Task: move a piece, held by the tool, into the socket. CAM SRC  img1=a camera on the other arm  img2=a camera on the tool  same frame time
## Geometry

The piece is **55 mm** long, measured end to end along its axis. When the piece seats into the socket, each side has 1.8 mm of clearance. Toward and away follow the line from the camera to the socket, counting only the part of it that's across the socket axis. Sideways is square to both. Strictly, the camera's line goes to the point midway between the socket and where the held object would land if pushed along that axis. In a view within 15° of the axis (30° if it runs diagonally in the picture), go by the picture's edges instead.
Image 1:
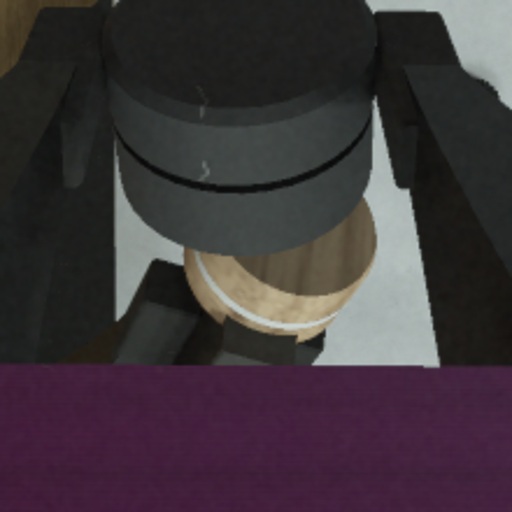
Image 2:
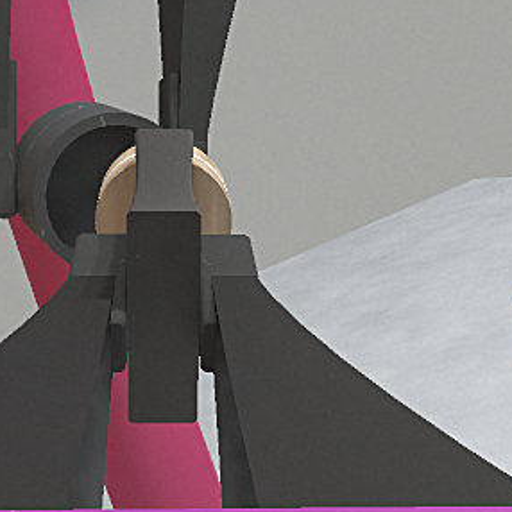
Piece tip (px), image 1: (296, 218)
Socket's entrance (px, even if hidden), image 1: (245, 159)
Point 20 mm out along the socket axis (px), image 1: (251, 255)
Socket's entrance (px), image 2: (115, 195)
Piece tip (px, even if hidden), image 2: (164, 199)
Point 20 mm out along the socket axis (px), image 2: (147, 214)
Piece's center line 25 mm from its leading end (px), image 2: (163, 246)
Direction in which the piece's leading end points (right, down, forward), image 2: [-0.04, -0.38, 0.92]
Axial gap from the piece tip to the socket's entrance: 11 mm
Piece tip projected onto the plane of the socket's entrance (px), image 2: (145, 190)
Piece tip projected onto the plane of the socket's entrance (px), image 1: (295, 164)

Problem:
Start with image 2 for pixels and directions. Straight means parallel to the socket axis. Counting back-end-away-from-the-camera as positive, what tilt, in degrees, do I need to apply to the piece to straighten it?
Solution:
14 degrees

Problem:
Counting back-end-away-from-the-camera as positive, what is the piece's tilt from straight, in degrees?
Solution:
-14 degrees

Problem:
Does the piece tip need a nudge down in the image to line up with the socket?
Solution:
Yes

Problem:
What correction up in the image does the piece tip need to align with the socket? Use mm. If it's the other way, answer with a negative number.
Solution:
-4

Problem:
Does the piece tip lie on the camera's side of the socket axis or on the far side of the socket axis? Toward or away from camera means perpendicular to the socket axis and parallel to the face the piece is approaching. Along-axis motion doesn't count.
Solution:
Far side

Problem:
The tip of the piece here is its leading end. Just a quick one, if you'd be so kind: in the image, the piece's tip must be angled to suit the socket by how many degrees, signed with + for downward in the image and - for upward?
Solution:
+17°

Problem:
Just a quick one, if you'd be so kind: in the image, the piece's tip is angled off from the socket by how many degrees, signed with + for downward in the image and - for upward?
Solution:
-17°
